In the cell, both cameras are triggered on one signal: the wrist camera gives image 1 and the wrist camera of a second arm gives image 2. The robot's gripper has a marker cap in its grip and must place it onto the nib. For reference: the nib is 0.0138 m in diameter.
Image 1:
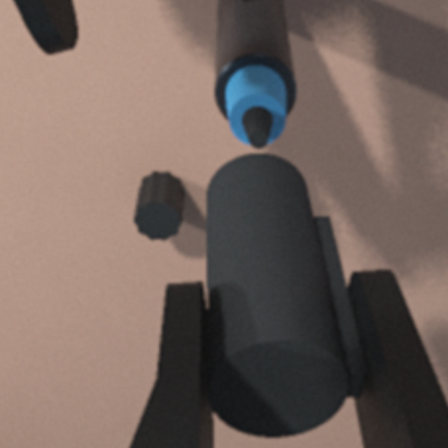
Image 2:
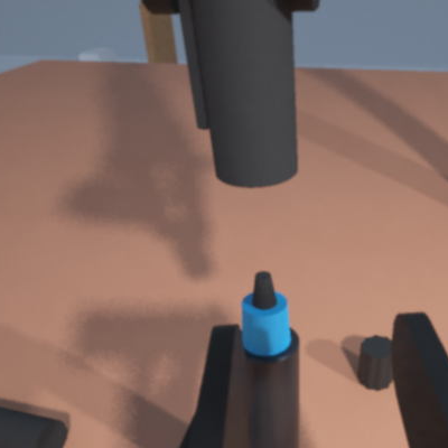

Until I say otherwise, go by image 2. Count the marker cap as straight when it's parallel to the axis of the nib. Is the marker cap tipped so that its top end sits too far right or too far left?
left
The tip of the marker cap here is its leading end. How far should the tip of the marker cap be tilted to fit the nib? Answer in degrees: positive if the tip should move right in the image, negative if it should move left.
-2°
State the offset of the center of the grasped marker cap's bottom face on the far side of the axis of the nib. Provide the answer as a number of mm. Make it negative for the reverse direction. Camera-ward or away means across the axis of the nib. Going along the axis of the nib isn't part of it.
-4.6
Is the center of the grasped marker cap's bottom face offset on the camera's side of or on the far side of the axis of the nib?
Camera's side
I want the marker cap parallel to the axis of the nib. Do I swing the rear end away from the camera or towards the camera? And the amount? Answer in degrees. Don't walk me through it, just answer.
0 deg
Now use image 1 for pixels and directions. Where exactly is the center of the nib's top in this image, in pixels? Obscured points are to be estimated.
(258,140)
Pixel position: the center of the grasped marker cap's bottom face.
(257,197)
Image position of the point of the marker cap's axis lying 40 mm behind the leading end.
(275,360)
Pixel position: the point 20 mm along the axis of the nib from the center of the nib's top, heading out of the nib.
(261,192)
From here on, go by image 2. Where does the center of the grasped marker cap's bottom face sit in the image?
(257,172)
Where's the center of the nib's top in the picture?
(263,275)
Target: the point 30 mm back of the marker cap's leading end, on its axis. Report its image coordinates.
(242,6)
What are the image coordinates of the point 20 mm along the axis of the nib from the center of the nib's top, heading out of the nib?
(259,202)
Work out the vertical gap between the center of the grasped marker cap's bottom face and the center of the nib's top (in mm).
28.8 mm
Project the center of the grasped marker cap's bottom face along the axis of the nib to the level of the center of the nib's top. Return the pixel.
(263,284)
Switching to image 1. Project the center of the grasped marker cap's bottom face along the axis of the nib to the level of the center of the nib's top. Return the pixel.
(253,120)
